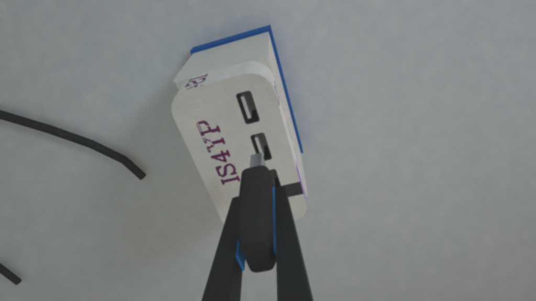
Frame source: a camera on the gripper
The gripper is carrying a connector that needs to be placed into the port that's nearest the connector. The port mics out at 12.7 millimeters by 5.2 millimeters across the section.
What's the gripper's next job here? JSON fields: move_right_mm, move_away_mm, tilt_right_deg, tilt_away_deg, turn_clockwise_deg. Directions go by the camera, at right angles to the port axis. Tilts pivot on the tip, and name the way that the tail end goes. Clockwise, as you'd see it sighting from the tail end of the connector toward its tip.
{"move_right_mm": 0.1, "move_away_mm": -0.1, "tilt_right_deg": 0, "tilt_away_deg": 0, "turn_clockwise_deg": 0}

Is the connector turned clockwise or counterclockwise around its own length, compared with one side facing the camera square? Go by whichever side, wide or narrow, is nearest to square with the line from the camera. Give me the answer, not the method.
Counterclockwise

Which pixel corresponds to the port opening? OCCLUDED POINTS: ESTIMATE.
[261, 147]

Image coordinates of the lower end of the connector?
[260, 166]

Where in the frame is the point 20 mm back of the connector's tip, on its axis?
[259, 199]

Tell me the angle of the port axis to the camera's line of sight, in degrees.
30

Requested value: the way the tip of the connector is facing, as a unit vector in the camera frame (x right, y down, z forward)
[0.00, -0.51, 0.86]

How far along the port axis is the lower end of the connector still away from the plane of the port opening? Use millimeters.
14.2 mm

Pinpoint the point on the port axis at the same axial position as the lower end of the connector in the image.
[260, 166]

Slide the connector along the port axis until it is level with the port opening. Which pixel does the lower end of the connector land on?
[261, 147]
